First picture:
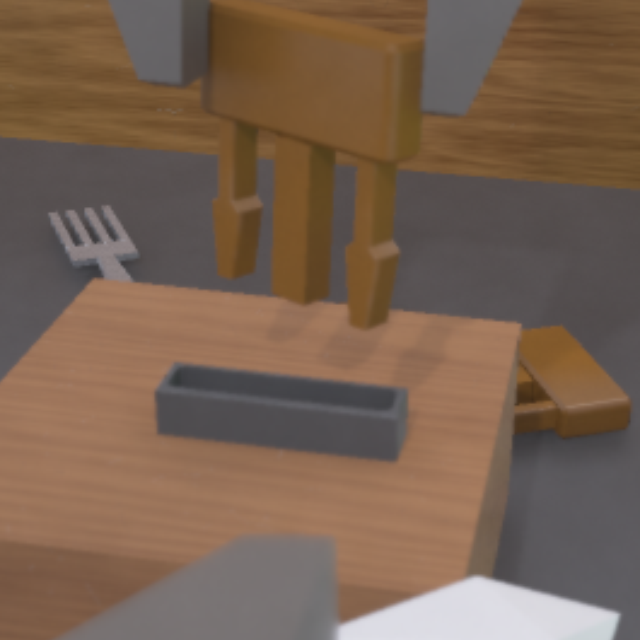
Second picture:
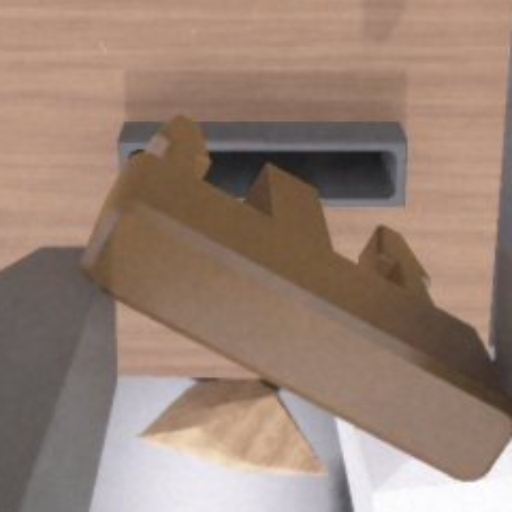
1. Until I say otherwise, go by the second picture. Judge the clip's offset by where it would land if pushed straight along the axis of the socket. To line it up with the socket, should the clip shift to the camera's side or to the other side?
the other side
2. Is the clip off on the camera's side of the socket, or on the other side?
the camera's side
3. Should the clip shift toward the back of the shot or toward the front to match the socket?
Toward the back
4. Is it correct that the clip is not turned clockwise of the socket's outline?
No
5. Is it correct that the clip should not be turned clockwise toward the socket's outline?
Yes
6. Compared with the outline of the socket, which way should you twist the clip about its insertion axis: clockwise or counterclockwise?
Twist it counterclockwise.
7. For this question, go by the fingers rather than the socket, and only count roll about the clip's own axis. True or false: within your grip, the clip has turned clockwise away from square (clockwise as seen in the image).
True
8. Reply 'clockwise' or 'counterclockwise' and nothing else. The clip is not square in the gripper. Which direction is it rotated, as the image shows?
clockwise
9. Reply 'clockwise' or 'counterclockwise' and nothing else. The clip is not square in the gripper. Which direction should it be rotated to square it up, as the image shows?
counterclockwise
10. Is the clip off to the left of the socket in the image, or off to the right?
It's off to the right.
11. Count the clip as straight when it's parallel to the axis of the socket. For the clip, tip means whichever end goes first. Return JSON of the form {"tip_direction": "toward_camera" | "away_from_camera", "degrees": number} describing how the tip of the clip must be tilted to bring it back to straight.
{"tip_direction": "toward_camera", "degrees": 5}
